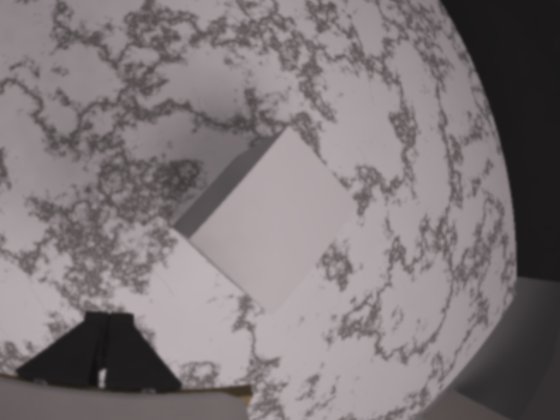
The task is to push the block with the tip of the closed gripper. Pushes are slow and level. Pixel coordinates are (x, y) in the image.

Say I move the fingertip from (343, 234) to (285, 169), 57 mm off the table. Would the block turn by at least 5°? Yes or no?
Yes
